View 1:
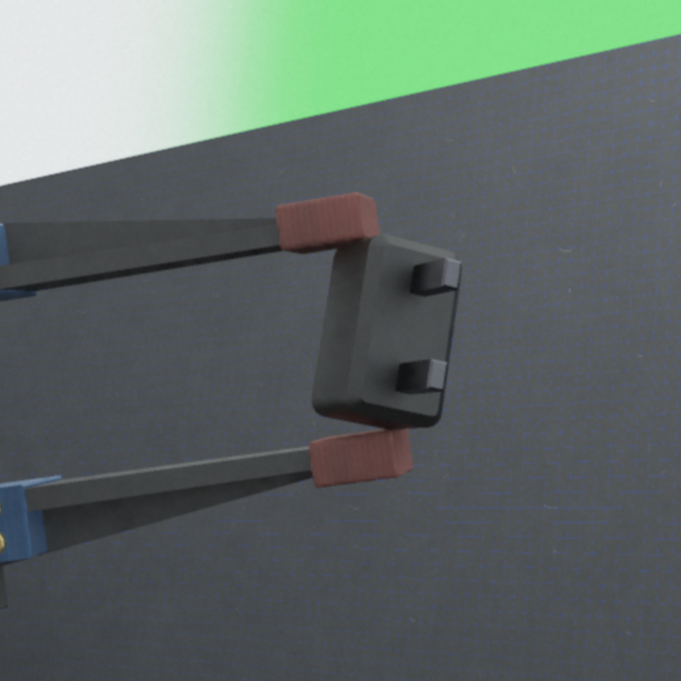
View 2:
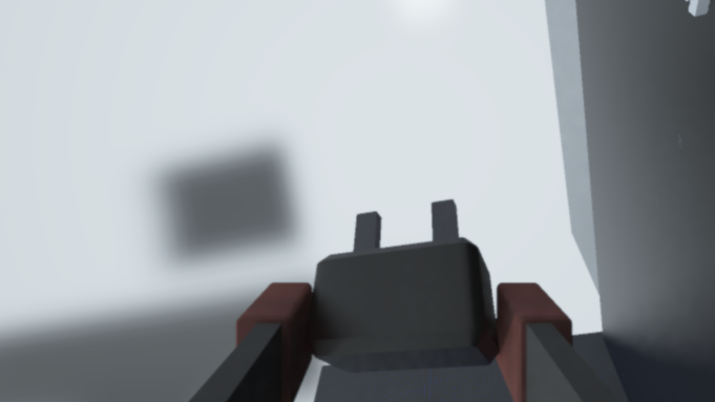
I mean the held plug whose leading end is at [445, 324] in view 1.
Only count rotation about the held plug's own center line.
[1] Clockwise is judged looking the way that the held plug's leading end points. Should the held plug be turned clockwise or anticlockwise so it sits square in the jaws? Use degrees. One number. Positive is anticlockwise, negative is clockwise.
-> -18.3
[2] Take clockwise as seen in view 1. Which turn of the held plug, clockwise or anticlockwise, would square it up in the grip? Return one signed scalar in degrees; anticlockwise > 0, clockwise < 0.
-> 18.3
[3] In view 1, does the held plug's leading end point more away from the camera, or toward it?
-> Toward
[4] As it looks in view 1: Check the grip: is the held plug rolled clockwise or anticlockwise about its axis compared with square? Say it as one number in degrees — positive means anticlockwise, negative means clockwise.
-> -18.3
